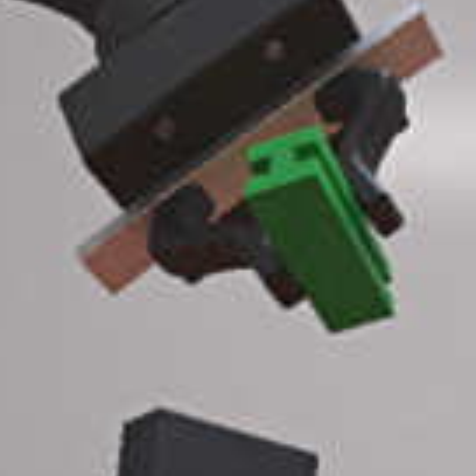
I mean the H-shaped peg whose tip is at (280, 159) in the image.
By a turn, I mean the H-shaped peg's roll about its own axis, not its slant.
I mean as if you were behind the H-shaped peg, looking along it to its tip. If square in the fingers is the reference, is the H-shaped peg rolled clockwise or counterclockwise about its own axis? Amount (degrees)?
Counterclockwise, 24°

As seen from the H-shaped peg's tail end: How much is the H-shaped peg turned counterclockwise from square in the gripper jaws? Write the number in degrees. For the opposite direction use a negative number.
24
